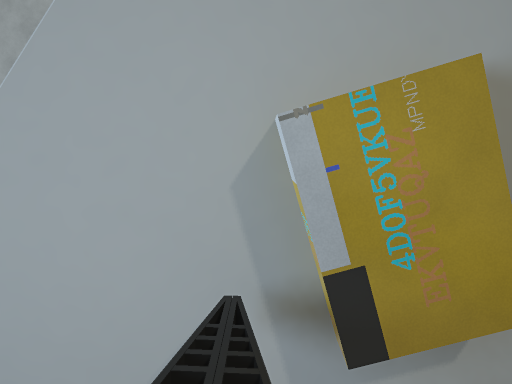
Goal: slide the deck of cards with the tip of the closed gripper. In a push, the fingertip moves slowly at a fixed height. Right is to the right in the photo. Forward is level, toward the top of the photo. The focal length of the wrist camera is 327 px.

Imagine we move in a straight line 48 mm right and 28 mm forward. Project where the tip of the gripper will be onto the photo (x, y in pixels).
(357, 246)

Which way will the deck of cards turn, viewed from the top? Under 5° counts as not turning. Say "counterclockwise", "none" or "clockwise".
none

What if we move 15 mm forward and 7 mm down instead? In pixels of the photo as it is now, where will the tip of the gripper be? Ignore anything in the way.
(233, 271)

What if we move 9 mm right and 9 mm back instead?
(255, 336)
